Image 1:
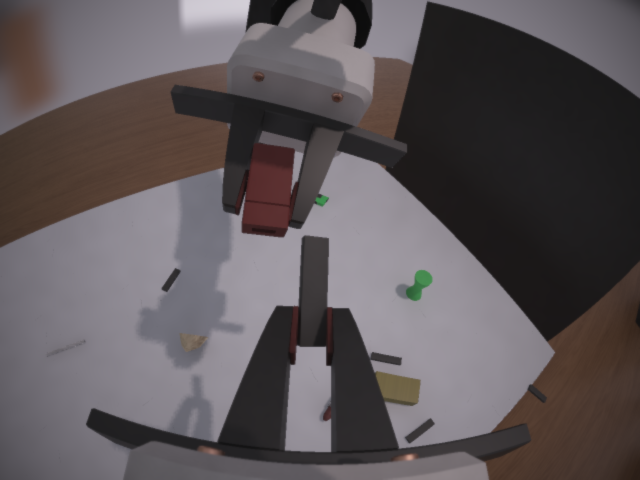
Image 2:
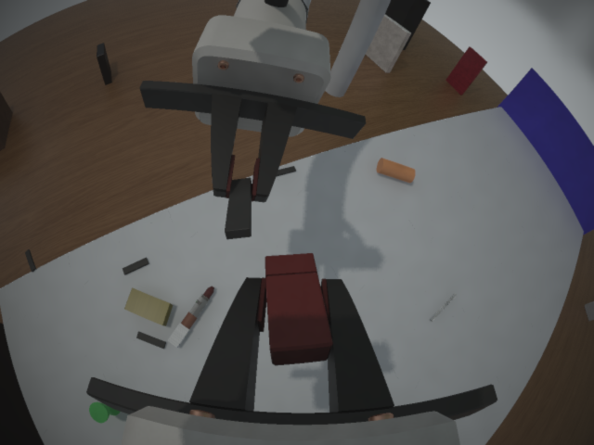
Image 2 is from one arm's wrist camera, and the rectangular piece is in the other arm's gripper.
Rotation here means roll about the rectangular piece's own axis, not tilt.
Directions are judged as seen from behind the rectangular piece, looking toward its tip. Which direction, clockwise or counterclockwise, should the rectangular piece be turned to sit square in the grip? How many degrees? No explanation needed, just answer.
16 degrees counterclockwise
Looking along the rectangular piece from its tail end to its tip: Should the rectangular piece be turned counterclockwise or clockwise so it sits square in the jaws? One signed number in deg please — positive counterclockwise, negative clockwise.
16
